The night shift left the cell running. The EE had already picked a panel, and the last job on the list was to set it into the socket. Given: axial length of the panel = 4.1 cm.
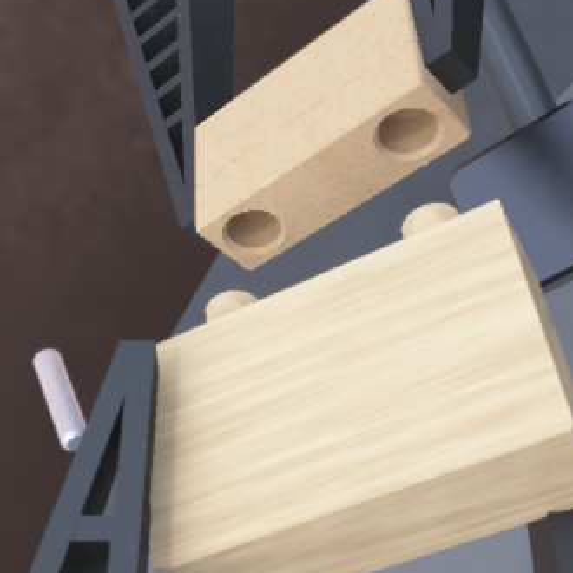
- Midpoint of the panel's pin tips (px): (328, 265)
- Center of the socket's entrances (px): (327, 186)
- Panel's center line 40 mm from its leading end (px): (376, 528)
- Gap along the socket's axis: 0.0210 m
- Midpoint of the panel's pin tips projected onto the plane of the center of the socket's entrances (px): (317, 156)
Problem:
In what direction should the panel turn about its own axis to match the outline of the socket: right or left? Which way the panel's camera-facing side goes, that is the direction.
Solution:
Left
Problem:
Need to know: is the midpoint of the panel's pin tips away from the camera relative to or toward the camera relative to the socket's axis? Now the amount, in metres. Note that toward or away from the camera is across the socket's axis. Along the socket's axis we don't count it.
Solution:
Toward, 0.0061 m
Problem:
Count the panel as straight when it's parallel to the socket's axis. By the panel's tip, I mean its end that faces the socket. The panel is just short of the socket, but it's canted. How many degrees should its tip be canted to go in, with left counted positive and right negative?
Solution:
-3.3°
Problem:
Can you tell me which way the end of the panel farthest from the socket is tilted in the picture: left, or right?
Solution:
Right
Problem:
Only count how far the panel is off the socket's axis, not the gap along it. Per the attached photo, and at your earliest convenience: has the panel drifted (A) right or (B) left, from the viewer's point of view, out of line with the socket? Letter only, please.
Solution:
B
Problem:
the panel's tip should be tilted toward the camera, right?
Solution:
yes
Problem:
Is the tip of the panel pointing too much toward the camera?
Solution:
No
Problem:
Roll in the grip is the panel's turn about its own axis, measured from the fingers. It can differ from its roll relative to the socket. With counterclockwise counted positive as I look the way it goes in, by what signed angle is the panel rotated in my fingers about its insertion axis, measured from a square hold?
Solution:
27.6°
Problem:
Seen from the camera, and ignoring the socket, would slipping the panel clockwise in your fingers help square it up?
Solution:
Yes
